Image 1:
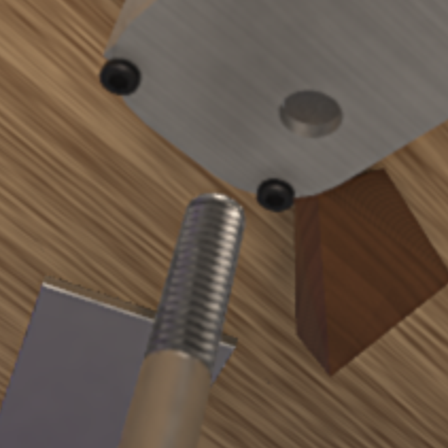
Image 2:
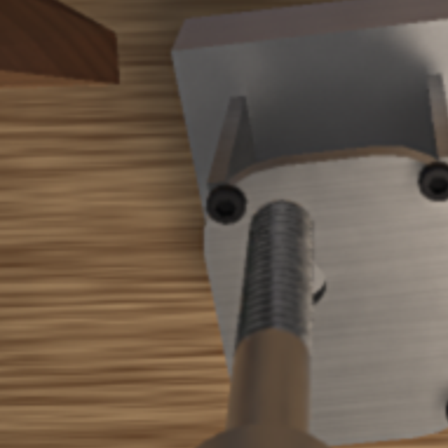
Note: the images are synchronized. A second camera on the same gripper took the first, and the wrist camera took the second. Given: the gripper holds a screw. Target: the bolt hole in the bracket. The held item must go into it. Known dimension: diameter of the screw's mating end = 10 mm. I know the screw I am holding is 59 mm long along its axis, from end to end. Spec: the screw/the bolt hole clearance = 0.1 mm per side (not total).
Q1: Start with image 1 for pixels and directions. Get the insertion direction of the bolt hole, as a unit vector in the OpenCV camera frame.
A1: [0.15, -0.60, 0.79]
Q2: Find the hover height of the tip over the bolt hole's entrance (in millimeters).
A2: 11.2
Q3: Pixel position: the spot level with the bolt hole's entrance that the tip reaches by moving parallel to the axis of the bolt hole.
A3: (226,163)
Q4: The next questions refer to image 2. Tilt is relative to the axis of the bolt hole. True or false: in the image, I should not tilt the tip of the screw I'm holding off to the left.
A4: True
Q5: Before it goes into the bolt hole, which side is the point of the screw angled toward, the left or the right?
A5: It's angled toward the left.
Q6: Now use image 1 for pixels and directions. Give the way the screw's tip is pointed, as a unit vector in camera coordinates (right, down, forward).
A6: [0.17, -0.58, 0.80]
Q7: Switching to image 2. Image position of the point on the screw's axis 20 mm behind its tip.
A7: (275,312)
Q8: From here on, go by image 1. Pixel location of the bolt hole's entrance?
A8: (310,114)
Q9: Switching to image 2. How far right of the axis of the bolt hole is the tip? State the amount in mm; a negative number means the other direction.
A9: -3.4
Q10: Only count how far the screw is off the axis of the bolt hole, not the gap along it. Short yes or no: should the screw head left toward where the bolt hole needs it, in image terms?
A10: No
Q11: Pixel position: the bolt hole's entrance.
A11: (296,284)
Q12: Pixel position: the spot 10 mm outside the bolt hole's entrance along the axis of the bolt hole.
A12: (292,323)
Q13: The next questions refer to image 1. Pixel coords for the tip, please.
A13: (216,213)
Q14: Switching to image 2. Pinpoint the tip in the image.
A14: (281,226)
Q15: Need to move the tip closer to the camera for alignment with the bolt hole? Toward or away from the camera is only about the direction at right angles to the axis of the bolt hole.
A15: no
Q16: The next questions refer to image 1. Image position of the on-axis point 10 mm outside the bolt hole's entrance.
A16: (305,158)
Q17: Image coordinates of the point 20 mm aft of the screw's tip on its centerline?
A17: (190,315)
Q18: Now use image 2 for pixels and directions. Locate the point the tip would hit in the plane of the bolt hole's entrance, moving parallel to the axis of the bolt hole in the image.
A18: (286,186)
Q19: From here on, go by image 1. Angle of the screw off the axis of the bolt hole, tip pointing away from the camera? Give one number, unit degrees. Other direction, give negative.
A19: +1
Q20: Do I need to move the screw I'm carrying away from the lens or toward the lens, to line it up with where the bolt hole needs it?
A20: I need to move it toward the lens.
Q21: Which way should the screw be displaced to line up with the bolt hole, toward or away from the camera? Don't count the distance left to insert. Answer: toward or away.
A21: toward
